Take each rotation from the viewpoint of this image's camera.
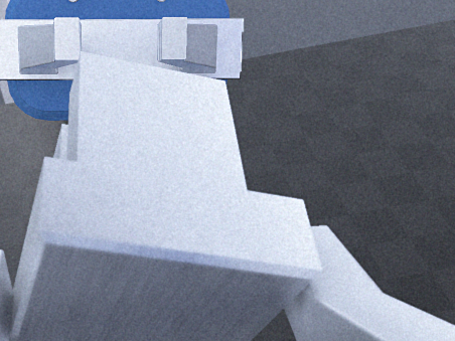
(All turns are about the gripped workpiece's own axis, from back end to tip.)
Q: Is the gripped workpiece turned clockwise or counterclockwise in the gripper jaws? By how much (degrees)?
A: 19.4° clockwise

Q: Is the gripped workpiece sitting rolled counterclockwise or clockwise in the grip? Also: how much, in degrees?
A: 19.4° clockwise
